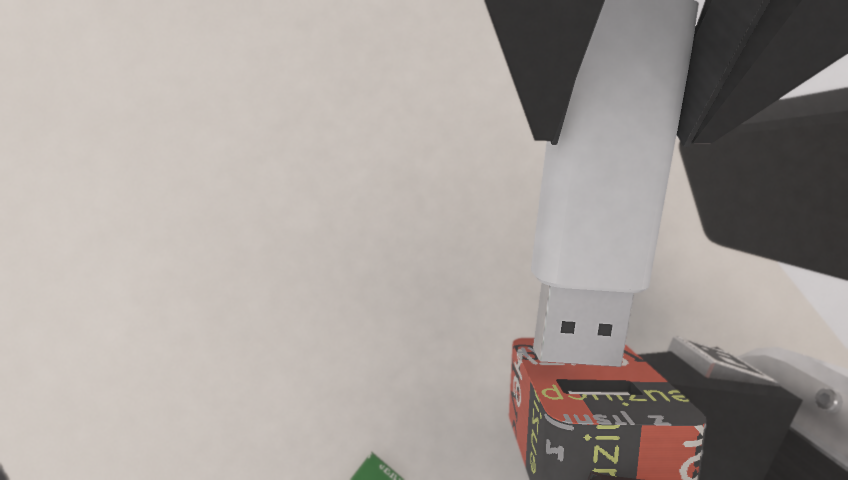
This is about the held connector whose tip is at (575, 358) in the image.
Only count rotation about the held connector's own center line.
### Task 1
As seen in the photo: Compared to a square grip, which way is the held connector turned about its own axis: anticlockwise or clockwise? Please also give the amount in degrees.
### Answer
0 deg
